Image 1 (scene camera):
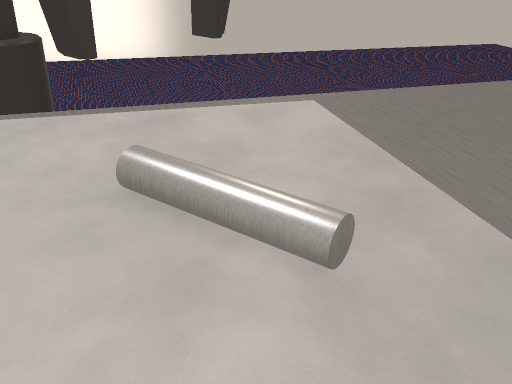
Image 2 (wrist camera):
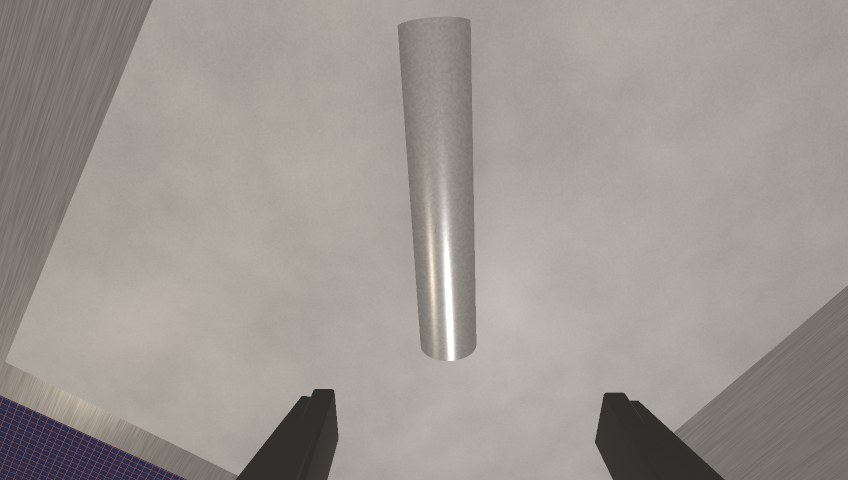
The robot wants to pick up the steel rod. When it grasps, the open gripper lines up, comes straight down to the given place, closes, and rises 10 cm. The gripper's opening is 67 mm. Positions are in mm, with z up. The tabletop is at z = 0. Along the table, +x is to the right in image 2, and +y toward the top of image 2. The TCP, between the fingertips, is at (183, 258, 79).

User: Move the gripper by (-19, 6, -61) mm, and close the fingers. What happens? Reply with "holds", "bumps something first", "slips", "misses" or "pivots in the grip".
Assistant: slips

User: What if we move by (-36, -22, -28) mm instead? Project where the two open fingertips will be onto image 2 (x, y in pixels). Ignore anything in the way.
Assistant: (254, 403) and (448, 405)

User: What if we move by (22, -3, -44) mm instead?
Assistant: (424, 330) and (609, 332)
